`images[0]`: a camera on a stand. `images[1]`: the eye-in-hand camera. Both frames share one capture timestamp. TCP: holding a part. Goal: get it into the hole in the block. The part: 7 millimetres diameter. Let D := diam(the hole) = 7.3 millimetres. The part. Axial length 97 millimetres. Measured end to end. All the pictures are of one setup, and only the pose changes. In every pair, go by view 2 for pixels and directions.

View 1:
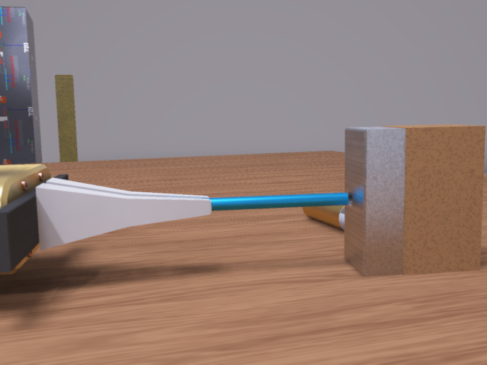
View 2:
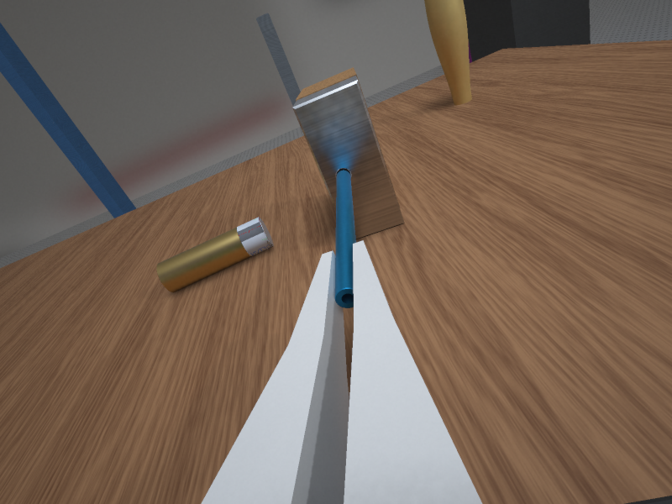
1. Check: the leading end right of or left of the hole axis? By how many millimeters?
0.0 mm
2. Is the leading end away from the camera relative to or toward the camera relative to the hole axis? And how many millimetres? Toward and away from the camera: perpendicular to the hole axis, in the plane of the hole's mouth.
0.0 mm
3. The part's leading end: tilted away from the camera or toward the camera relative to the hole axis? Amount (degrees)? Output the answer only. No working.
0.0°
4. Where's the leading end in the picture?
(343, 177)
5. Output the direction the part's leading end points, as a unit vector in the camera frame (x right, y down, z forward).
[-0.01, -0.52, 0.86]
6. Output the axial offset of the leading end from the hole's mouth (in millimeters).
2.2 mm

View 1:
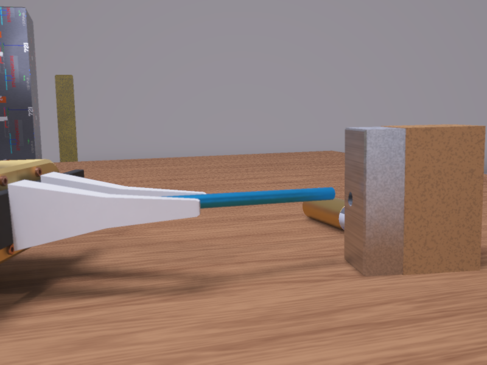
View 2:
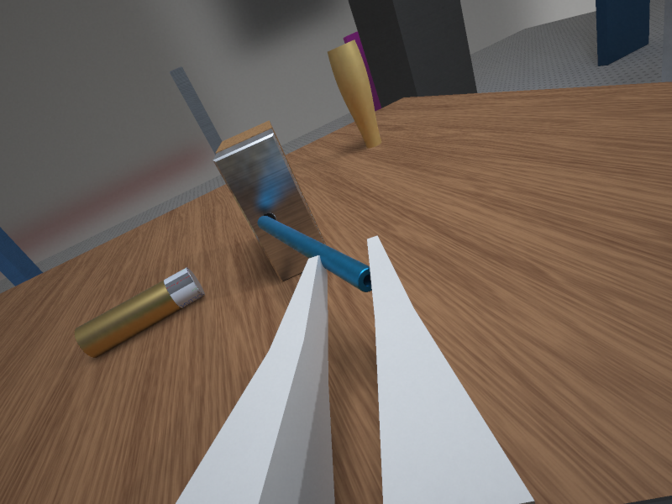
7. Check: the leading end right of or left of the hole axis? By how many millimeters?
Left, 2.4 mm
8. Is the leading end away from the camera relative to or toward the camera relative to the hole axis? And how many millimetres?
Toward, 2.3 mm
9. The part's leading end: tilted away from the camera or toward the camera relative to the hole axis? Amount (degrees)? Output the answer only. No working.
Away, 8.8°
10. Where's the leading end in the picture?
(264, 222)
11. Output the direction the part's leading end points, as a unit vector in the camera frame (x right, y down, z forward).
[-0.47, -0.24, 0.85]
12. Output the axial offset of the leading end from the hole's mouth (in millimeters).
10.1 mm

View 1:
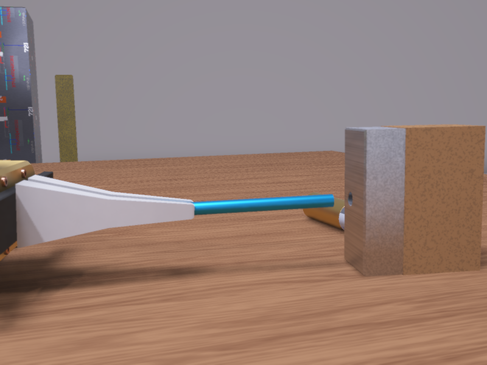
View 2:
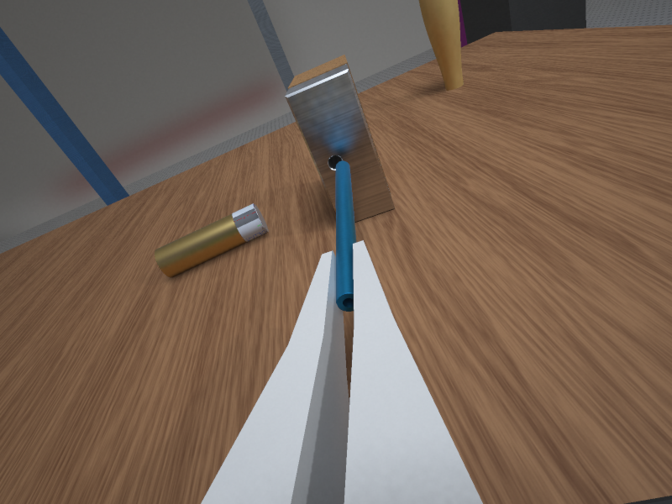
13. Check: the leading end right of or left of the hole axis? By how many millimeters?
Right, 3.5 mm
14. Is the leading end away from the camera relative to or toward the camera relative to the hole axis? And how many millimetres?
Toward, 1.2 mm
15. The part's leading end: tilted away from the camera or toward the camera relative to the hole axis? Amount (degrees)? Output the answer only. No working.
Toward, 1.3°
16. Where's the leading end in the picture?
(342, 167)
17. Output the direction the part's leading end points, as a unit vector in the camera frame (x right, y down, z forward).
[-0.01, -0.57, 0.82]
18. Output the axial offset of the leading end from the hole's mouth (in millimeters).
11.2 mm
